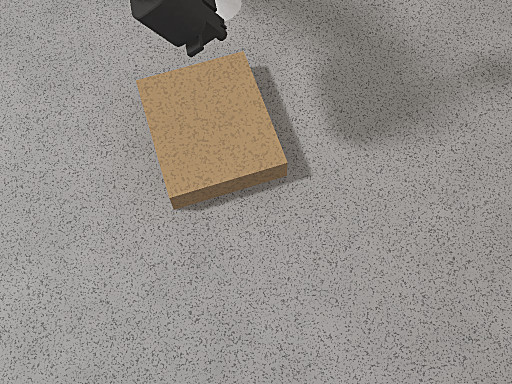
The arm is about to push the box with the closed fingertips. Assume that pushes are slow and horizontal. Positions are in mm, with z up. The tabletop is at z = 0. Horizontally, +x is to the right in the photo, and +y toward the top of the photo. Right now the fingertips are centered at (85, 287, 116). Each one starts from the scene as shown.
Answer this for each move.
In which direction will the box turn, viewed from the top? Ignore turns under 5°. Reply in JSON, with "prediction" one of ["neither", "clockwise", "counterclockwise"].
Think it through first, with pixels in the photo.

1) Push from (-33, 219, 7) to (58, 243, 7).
Center of mass: (210, 127)
Path: (116, 153) to (204, 132)
The line of the push goes through the center of mass.
That leaves almost no lever to turn it.
Answer: {"prediction": "neither"}

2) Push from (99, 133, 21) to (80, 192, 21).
Center of mass: (210, 127)
Path: (240, 223) to (222, 169)
Looking along the push, its line passes 2 mm left of the center of mass.
That leaves almost no lever to turn it.
Answer: {"prediction": "neither"}

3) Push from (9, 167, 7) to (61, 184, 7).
Center of mass: (210, 127)
Path: (152, 197) to (204, 182)
Looking along the push, its line passes 56 mm right of the center of mass.
Pushing on the right turns it counterclockwise.
Answer: {"prediction": "counterclockwise"}

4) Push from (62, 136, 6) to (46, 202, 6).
Center of mass: (210, 127)
Path: (203, 226) to (190, 167)
Looking along the push, its line passes 29 mm left of the center of mass.
Pushing on the left turns it clockwise.
Answer: {"prediction": "clockwise"}

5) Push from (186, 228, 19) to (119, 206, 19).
Center of mass: (210, 127)
Path: (325, 137) to (260, 156)
Looking along the push, its line passes 53 mm left of the center of mass.
Pushing on the left turns it clockwise.
Answer: {"prediction": "clockwise"}

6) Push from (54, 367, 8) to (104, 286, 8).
Center of mass: (210, 127)
Path: (204, 39) to (247, 97)
Looking along the push, its line passes 55 mm left of the center of mass.
Pushing on the left turns it clockwise.
Answer: {"prediction": "clockwise"}

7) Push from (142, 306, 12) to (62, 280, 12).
Center of mass: (210, 127)
Path: (281, 79) to (208, 100)
Looking along the push, its line passes 35 mm right of the center of mass.
Pushing on the right turns it counterclockwise.
Answer: {"prediction": "counterclockwise"}

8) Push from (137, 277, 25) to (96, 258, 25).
Center of mass: (210, 127)
Path: (277, 95) to (238, 110)
The line of the push goes through the center of mass.
That leaves almost no lever to turn it.
Answer: {"prediction": "neither"}
